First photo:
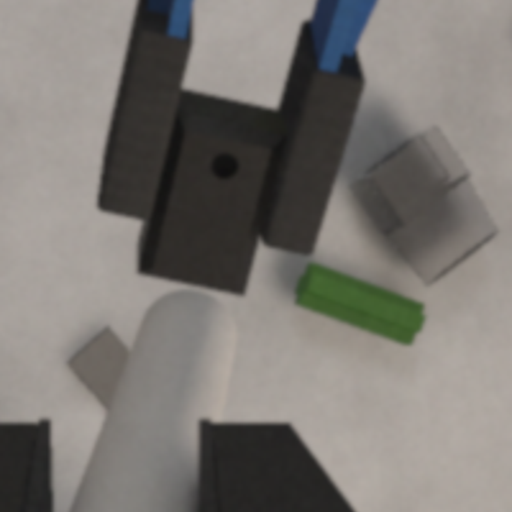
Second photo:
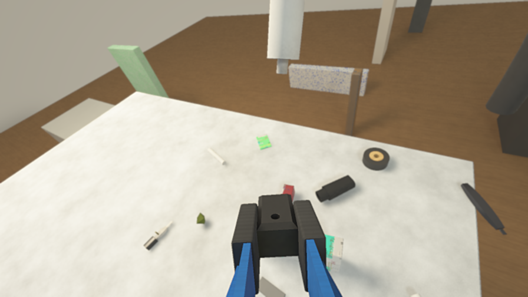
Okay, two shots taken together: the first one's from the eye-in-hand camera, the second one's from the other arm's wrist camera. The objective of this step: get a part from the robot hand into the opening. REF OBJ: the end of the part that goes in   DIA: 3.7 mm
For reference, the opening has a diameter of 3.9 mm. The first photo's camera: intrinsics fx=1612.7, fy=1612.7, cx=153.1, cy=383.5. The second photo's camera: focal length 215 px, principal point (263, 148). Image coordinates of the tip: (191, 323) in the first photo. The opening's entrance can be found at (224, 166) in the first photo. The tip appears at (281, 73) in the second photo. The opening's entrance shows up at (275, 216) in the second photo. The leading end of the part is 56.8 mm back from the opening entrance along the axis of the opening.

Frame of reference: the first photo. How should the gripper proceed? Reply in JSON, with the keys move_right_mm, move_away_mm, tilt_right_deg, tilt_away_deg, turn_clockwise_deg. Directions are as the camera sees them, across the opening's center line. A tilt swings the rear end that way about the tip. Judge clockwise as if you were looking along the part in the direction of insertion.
{"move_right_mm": 6.1, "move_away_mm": -0.5, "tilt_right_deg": 6, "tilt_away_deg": 5, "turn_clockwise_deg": 0}
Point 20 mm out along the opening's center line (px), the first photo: (230, 210)
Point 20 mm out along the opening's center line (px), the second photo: (272, 173)
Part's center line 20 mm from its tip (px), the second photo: (287, 5)
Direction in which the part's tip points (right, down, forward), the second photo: [-0.05, 0.92, 0.38]
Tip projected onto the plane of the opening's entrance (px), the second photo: (288, 212)
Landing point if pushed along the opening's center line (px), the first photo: (183, 174)
